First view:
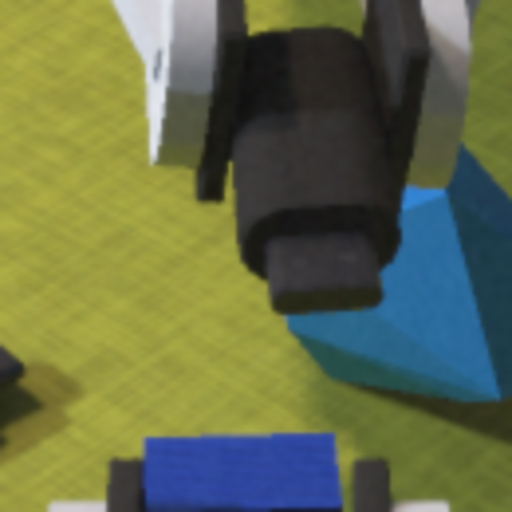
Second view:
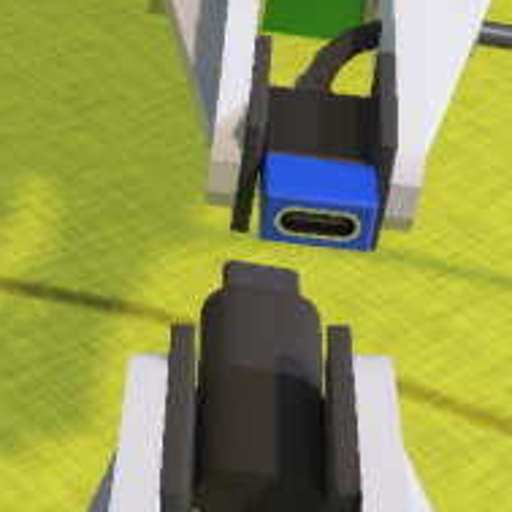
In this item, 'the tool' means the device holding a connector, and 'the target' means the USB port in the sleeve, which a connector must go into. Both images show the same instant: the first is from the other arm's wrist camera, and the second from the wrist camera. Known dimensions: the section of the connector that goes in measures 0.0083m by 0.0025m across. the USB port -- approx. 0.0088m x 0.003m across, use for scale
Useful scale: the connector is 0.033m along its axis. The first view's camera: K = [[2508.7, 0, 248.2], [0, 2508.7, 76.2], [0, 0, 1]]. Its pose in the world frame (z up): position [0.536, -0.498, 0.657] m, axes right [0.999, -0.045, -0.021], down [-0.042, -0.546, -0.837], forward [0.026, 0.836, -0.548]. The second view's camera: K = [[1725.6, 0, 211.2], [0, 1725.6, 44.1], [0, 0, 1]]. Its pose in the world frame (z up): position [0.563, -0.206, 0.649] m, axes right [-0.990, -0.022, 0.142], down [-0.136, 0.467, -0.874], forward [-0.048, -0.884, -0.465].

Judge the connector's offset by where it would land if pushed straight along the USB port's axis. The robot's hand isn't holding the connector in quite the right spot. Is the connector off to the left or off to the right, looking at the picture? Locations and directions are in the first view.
It's off to the right.
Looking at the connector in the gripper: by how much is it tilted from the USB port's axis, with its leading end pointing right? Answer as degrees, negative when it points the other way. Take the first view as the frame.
0
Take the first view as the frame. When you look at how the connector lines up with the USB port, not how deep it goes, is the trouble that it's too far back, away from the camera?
No
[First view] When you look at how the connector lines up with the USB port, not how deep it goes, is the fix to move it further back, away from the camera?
Yes
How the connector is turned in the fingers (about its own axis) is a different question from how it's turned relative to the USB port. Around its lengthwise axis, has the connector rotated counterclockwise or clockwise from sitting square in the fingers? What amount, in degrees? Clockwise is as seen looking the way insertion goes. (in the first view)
11° clockwise
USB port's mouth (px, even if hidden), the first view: (238, 471)
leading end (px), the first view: (326, 300)
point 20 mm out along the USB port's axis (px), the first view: (227, 298)
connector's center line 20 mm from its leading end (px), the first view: (308, 152)
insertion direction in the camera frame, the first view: [0.04, 0.51, -0.86]
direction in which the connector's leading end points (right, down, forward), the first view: [0.04, 0.51, -0.86]
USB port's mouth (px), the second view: (317, 224)
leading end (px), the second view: (261, 272)
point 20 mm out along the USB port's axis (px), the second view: (322, 337)
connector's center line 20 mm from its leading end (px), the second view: (260, 401)
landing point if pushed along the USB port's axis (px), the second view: (261, 192)
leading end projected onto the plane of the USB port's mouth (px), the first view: (342, 428)
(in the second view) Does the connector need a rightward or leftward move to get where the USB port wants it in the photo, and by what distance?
Rightward, 6.3 mm
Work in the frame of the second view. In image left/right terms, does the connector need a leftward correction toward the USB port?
No
